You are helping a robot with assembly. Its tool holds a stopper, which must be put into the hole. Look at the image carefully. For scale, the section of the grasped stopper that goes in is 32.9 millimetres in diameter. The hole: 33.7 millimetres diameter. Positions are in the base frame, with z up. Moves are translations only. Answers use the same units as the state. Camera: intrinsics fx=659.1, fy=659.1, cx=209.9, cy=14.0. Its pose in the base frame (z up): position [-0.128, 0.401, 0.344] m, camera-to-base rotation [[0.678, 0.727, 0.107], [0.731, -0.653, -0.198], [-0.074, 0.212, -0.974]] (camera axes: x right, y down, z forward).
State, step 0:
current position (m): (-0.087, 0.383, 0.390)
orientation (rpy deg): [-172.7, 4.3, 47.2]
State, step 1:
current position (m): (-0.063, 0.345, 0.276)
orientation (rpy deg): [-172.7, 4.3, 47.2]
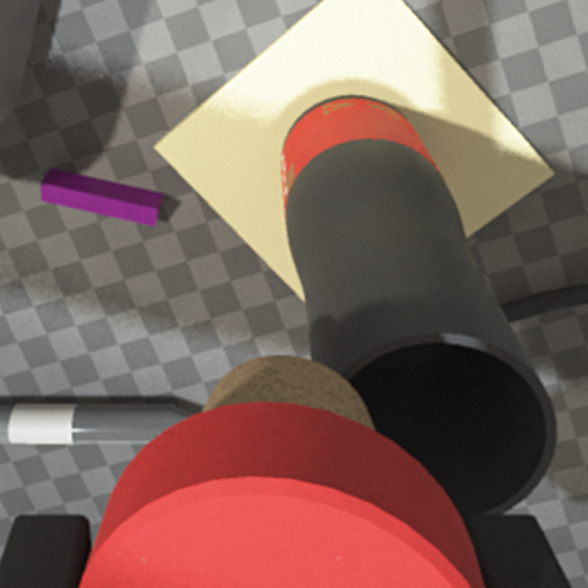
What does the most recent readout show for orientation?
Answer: [-172.7, 4.3, 47.2]
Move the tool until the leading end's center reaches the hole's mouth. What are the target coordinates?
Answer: (-0.046, 0.362, 0.273)
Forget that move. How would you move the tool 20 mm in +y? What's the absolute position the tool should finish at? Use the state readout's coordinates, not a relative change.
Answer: (-0.063, 0.365, 0.276)
